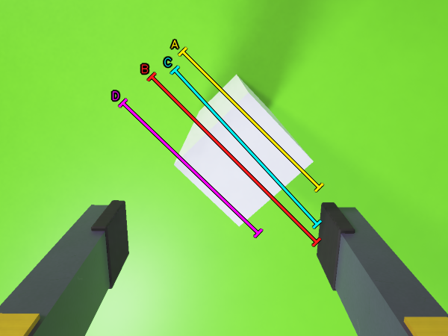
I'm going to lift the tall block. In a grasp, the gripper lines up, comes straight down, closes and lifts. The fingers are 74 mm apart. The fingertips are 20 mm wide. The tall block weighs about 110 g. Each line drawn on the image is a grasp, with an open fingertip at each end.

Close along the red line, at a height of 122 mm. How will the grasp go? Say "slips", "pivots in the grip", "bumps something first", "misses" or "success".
misses
